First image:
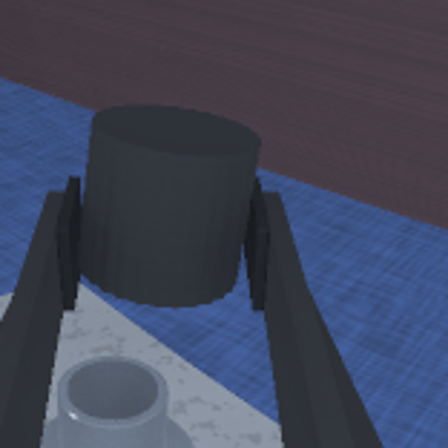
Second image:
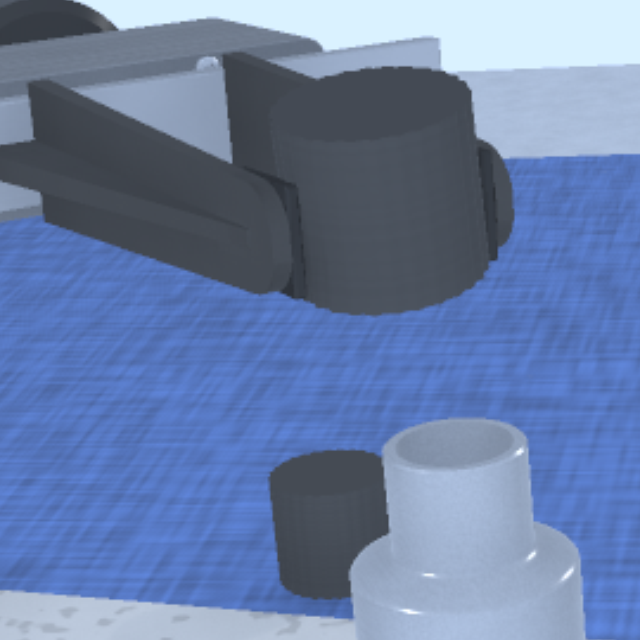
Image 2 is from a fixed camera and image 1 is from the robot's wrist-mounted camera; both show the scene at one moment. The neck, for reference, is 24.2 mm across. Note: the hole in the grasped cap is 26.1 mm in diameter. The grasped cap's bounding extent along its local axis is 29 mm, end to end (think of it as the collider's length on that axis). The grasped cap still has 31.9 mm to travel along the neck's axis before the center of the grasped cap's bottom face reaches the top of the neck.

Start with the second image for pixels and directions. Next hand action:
Swing the grasped cap's rear end 7.8 degrees farther from the camera, pivoting on its lower end. Move the grasped cap 7.7 mm right and 4.1 mm farther from the camera. Then push it straight on.
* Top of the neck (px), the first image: (112, 388)
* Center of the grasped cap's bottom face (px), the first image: (157, 268)
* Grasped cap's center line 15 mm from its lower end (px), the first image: (167, 197)
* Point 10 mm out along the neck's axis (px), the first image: (112, 353)
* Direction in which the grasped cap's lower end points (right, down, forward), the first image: [-0.13, 0.97, 0.21]
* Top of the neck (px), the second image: (454, 443)
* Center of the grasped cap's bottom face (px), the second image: (391, 271)
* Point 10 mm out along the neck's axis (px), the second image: (449, 387)
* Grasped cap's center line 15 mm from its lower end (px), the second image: (380, 184)
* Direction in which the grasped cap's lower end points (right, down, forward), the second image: [0.11, 0.88, 0.47]
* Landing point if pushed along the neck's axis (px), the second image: (408, 456)
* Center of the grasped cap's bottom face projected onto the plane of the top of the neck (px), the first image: (153, 390)
